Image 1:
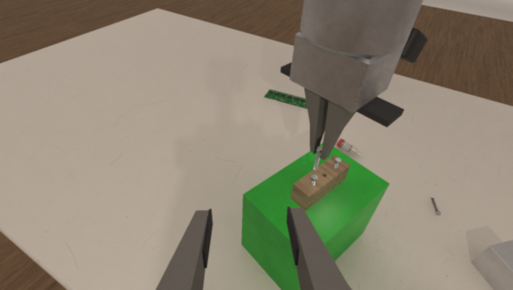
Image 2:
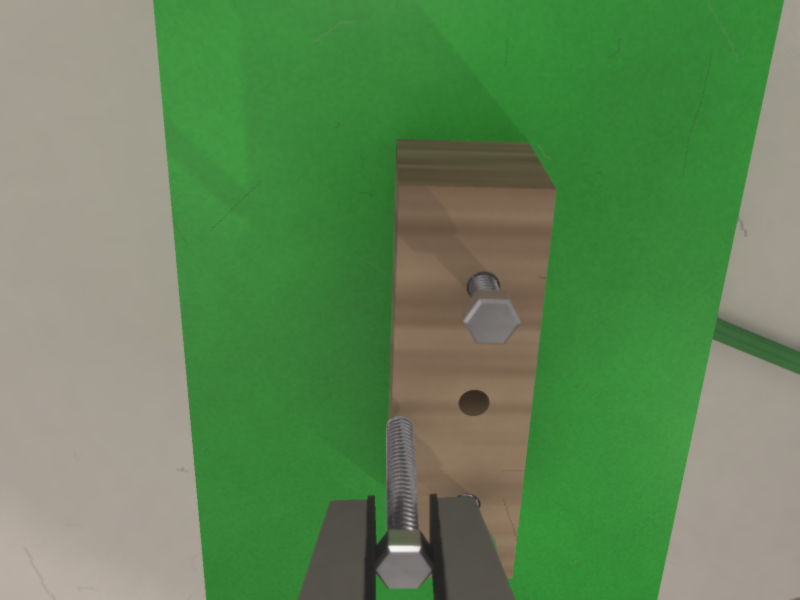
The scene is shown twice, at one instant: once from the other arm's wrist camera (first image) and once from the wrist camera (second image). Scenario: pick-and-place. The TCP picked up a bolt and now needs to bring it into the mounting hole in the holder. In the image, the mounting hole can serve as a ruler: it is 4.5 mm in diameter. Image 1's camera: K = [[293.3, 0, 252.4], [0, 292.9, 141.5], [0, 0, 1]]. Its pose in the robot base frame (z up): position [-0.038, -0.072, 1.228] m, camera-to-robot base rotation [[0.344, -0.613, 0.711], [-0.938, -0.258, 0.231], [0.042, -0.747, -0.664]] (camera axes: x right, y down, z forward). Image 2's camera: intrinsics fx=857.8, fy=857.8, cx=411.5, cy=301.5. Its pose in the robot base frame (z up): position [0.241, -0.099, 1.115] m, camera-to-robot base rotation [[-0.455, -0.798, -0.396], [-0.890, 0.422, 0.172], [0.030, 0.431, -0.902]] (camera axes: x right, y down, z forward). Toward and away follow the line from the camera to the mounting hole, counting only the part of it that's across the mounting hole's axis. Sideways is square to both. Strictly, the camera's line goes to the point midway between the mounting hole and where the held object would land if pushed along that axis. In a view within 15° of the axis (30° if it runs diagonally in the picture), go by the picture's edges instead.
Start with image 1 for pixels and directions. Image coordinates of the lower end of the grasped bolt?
(314, 169)
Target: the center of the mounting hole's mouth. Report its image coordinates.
(324, 175)
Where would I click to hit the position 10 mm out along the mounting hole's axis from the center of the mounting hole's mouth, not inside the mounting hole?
(326, 168)
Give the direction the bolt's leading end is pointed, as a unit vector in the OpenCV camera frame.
[-0.04, 0.75, 0.66]
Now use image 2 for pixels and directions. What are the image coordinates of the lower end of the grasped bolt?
(399, 426)
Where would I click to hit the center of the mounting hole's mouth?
(474, 403)
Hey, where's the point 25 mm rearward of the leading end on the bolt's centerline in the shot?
(403, 546)
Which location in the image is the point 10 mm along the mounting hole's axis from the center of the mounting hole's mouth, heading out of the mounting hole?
(481, 443)
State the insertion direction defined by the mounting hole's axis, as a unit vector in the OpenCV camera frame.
[-0.03, -0.43, 0.90]
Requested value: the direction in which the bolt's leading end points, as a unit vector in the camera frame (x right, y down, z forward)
[-0.03, -0.43, 0.90]
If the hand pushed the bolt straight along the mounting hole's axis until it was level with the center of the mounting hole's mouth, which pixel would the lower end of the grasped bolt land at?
(399, 418)
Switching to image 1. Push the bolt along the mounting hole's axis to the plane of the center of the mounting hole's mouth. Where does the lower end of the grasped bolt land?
(314, 170)
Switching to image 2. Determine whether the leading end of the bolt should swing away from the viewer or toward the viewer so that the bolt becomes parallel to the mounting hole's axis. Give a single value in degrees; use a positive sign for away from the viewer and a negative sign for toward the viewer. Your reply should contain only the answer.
0
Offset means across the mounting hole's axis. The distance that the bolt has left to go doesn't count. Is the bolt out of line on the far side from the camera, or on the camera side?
On the far side from the camera, 1.4 mm.
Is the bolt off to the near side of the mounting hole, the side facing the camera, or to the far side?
far
